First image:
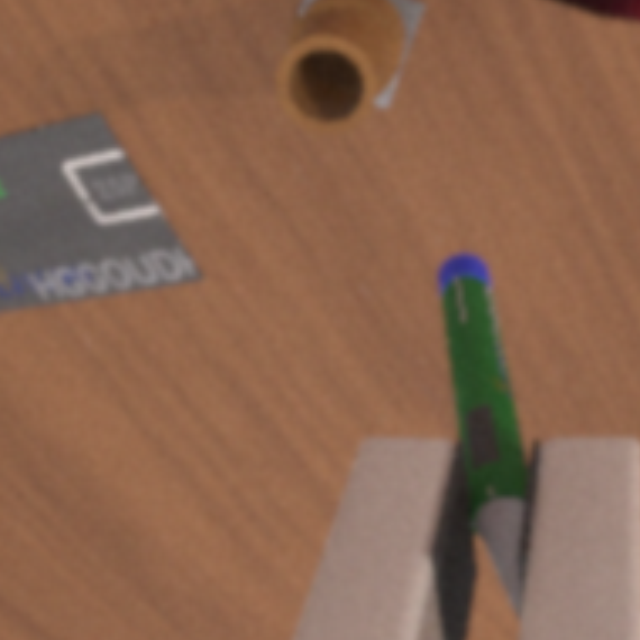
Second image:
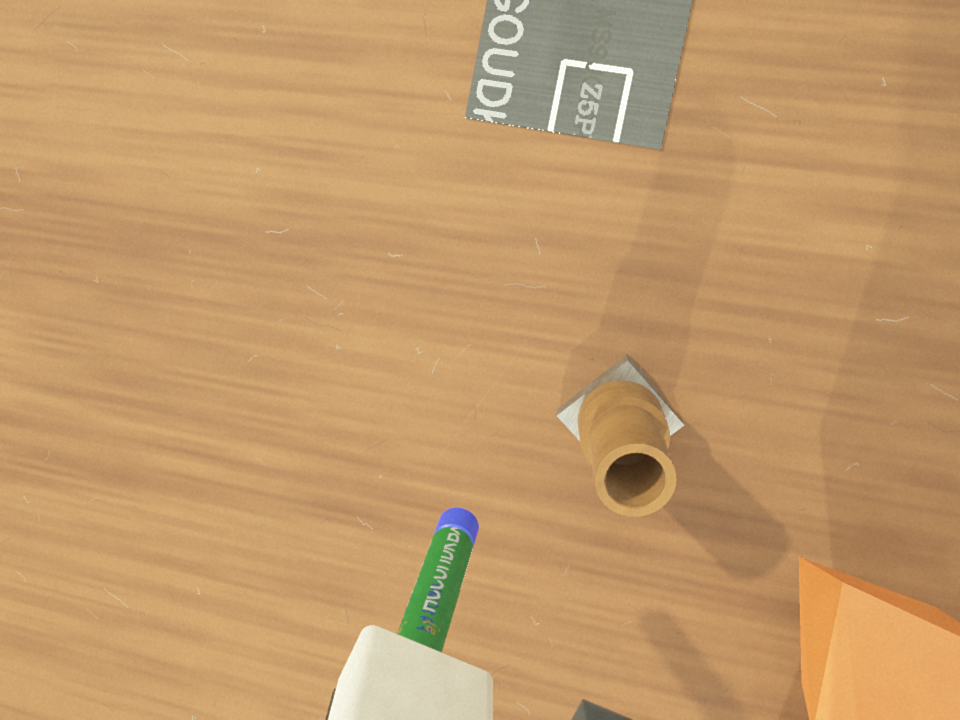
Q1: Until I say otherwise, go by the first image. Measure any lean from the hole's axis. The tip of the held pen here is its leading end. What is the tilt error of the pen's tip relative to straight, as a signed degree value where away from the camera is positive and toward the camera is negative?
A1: -2°
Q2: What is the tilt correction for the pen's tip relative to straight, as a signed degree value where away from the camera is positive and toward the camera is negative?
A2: +2°
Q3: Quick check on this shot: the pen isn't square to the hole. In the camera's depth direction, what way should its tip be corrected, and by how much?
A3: Away from the camera, 2°
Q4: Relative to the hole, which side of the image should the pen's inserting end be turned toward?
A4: Right
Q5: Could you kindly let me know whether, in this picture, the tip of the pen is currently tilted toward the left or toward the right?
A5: The tip is tilted toward the left.
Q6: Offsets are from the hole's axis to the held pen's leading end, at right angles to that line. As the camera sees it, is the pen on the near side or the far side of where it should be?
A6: the far side
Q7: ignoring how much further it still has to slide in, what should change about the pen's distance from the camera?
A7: make it closer
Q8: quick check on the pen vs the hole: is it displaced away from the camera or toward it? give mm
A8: away from the camera, 23.9 mm
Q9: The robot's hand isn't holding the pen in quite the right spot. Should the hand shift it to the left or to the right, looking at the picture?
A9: It should shift it to the left.
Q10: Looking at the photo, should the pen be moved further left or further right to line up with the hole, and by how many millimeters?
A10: Further left, 32.7 mm
